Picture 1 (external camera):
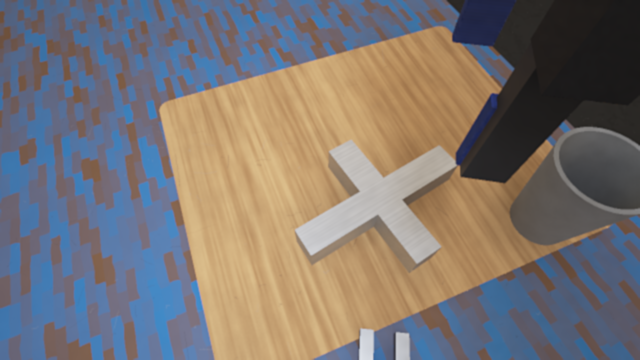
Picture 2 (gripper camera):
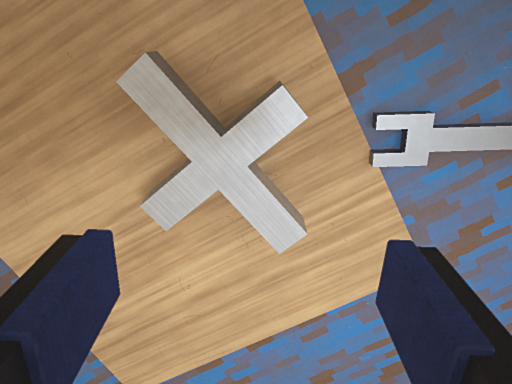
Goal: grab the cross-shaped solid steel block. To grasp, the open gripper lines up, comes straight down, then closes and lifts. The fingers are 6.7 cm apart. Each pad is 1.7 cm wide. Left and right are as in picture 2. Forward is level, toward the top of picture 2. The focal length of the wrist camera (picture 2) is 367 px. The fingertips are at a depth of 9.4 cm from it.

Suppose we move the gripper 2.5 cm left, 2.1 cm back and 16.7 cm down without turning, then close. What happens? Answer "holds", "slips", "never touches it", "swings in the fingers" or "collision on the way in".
holds

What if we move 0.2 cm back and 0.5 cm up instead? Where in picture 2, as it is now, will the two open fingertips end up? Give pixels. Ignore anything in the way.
(112, 281) and (388, 290)

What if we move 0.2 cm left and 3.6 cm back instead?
(128, 367) and (357, 374)

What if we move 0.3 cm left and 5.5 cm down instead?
(157, 184) and (328, 190)
